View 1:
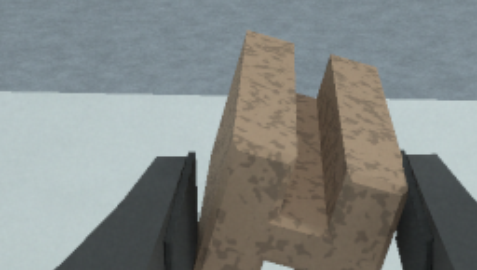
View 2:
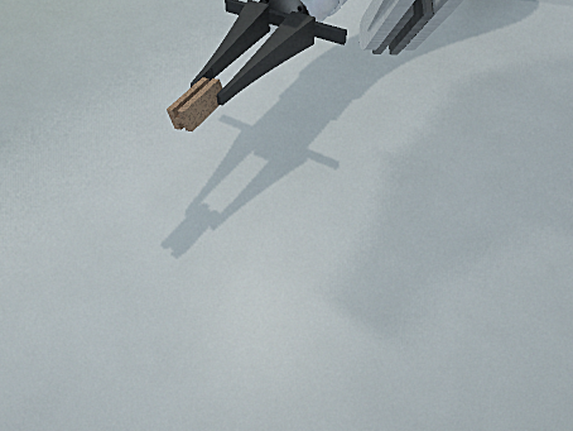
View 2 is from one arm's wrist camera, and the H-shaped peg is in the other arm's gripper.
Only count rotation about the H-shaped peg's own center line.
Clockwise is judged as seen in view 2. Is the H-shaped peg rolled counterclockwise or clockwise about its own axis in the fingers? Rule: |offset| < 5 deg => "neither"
counterclockwise

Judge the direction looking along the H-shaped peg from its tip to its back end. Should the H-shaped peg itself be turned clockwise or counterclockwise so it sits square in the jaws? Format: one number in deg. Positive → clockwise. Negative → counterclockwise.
17

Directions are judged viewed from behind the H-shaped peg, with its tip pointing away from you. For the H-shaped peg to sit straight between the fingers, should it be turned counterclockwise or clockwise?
counterclockwise

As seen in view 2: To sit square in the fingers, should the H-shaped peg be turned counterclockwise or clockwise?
clockwise
